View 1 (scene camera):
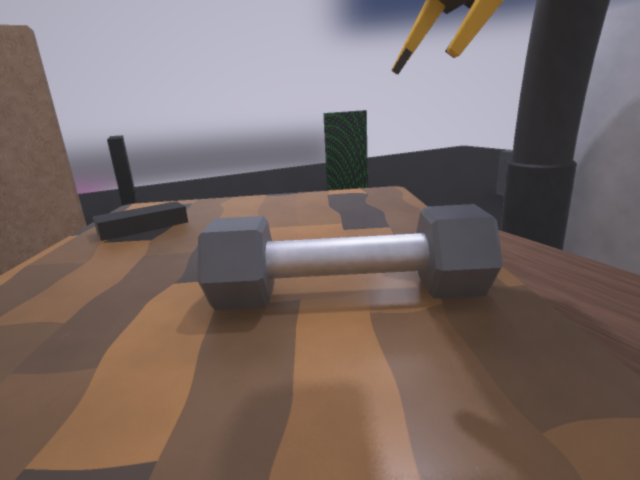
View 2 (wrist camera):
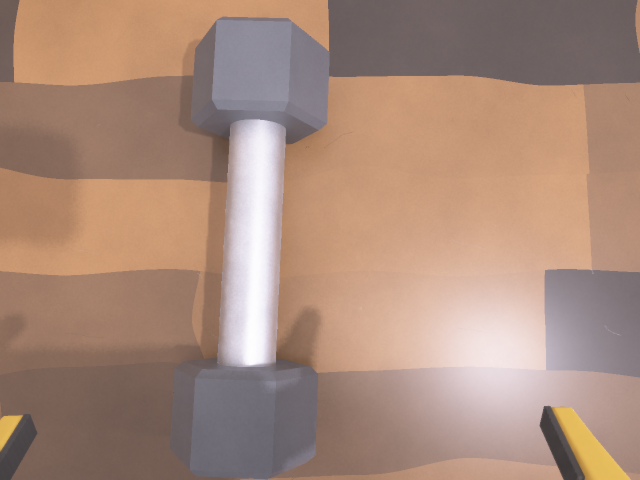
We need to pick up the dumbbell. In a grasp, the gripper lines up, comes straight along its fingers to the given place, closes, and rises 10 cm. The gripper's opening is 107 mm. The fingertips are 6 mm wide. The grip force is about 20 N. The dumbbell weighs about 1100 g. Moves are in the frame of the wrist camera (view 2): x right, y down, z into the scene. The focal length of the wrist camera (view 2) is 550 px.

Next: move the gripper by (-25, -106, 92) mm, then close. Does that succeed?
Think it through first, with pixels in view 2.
Open fingertips: (95, 63) and (377, 55)
Their height above the table: 58 mm
Way in: clear.
Between the pads: nothing. They close 6 mm short of it.
Answer: No

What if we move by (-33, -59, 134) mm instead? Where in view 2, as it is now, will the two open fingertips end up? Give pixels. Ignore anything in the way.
(115, 195) and (350, 189)
